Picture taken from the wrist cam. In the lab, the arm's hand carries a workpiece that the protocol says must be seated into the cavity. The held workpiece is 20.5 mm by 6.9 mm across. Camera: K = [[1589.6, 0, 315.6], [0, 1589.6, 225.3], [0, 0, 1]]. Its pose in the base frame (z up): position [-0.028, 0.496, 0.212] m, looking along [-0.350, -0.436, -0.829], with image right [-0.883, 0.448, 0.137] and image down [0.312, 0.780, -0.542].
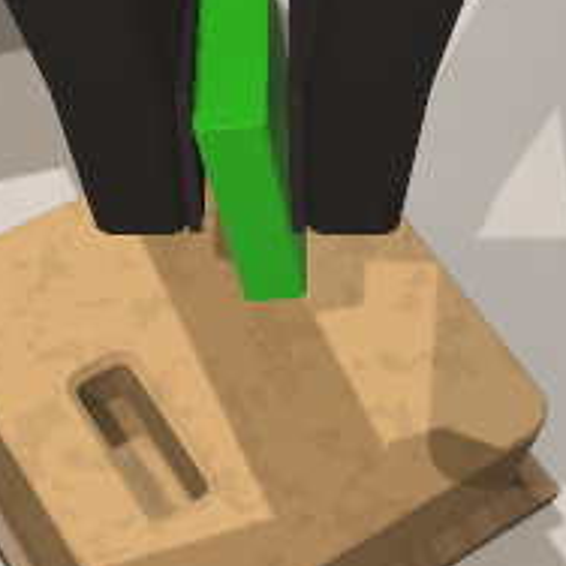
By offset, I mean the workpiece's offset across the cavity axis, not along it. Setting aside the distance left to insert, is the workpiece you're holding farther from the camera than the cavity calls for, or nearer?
Farther
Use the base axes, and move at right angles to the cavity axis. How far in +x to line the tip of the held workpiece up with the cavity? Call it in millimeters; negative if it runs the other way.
14.6
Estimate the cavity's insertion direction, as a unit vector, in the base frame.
[0.00, 0.00, -1.00]
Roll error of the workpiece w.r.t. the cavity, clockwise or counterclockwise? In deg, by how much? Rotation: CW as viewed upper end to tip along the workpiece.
Clockwise, 34 degrees
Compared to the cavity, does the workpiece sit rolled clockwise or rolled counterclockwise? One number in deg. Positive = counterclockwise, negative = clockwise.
-34
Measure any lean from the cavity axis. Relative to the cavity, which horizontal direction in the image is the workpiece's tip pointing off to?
Right
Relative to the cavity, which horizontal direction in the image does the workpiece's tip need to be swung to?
Left
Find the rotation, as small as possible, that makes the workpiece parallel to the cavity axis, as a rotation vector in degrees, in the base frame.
[-6, -13, 0]
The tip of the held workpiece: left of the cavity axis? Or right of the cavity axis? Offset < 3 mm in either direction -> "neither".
Right
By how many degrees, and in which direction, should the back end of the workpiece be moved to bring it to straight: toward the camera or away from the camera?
2°, away from the camera
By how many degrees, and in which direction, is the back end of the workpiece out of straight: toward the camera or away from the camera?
2°, toward the camera
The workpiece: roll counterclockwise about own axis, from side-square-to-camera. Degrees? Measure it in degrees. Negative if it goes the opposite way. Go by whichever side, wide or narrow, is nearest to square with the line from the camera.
-12
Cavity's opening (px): (141, 433)
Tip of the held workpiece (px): (276, 220)
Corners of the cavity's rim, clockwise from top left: (71, 382), (125, 355), (213, 486), (158, 517)
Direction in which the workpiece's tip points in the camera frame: [0.12, 0.54, 0.83]
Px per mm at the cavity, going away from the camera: 7.1
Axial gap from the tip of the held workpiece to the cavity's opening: 40.1 mm
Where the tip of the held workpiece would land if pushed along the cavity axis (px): (241, 386)
